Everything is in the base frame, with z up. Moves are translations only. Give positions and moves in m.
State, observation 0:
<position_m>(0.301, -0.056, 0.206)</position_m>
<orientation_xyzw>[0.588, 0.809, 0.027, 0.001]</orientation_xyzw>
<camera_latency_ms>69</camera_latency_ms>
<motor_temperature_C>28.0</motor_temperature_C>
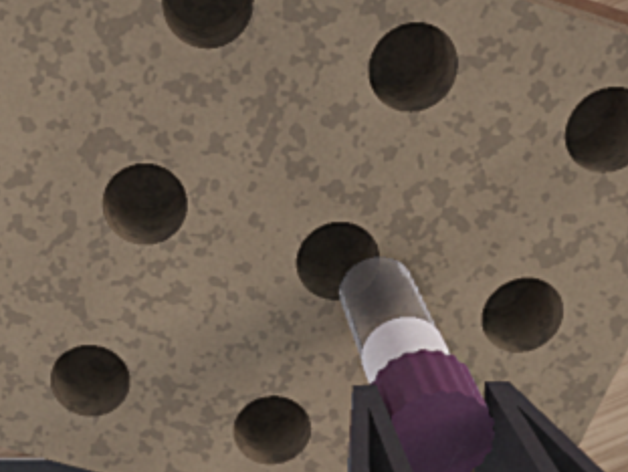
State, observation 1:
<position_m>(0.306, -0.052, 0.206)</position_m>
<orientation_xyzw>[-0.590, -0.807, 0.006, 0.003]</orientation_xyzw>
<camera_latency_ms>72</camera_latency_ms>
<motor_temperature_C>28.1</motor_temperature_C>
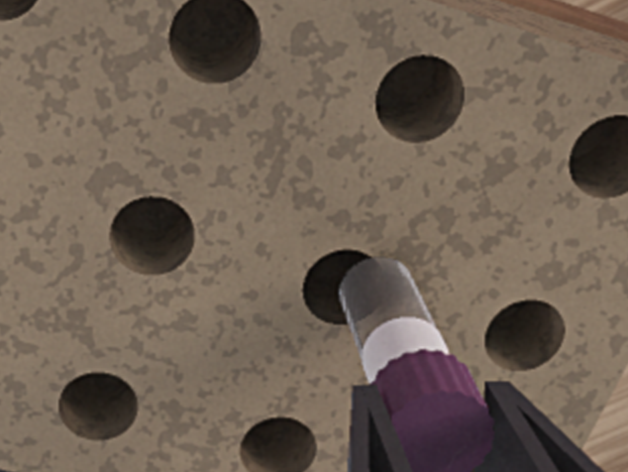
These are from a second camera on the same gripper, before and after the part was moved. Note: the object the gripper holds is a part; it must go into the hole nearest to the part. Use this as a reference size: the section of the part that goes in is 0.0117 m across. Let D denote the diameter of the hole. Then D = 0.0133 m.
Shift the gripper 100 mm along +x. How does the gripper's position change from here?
(0.100, 0.000, 0.000)
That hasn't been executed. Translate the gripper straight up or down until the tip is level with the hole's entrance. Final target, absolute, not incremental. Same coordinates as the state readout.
(0.306, -0.052, 0.206)
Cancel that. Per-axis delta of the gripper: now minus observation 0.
(0.005, 0.004, 0.000)
